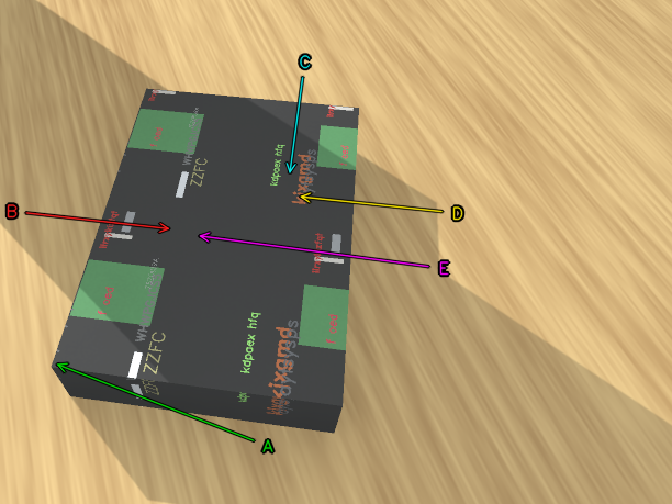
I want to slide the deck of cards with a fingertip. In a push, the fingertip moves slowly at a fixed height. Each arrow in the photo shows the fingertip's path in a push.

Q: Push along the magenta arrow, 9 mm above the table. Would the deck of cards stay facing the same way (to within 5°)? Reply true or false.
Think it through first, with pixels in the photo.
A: The push goes from (428, 266) to (200, 236).
In the photo, it goes mostly left.
The center of mass is at (228, 238).
The push's line passes through the center of mass.
Pushing left, through the center of mass, slides it with almost no turn.
Answer: true
